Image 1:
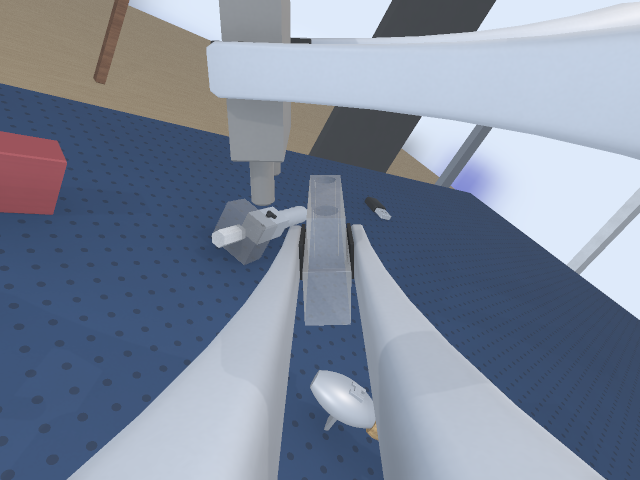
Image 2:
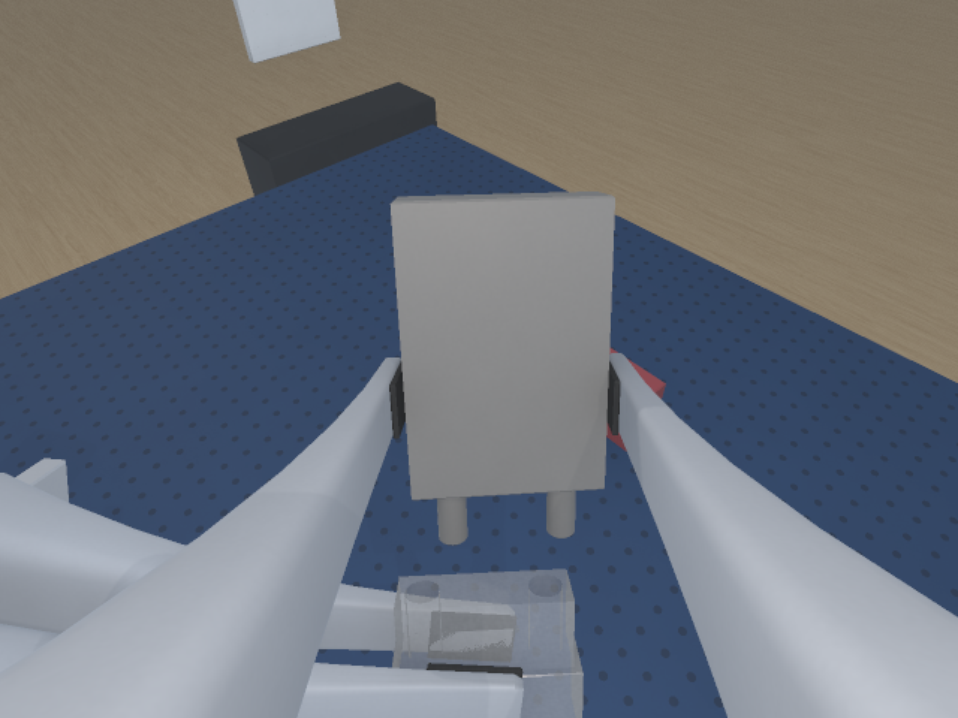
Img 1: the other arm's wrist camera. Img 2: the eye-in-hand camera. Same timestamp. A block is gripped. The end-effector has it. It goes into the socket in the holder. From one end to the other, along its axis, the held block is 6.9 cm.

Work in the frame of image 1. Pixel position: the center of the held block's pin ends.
(267, 186)
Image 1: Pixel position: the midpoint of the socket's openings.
(325, 193)
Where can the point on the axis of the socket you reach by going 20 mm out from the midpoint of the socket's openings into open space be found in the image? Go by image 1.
(324, 119)
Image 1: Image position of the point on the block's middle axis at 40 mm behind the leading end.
(261, 30)
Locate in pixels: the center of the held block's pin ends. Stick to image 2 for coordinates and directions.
(507, 535)
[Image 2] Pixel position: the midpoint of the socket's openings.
(484, 588)
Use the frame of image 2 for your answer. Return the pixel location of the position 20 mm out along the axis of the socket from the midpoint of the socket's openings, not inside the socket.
(481, 490)
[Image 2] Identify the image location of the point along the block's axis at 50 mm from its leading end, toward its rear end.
(503, 303)
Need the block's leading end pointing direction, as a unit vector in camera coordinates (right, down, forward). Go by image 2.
[0.02, 0.95, 0.30]
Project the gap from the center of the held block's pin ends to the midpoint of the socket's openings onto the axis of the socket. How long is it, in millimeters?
0.3 mm
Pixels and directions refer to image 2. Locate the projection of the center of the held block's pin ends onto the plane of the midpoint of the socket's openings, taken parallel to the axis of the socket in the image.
(507, 536)
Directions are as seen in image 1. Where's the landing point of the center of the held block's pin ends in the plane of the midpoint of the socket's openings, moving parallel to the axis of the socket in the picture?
(267, 187)
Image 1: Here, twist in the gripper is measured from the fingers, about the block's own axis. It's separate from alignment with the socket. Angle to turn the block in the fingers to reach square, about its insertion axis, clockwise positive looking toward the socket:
+5°
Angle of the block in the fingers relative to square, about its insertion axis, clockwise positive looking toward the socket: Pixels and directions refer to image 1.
-5°
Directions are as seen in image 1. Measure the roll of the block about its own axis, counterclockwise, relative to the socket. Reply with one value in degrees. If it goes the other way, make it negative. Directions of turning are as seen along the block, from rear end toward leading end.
1
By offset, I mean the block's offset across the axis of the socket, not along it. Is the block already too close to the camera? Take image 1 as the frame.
No
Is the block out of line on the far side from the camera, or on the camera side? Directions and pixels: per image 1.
On the far side from the camera, 6.6 mm.
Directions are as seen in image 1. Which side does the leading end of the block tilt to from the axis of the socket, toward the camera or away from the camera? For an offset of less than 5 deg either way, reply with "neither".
neither
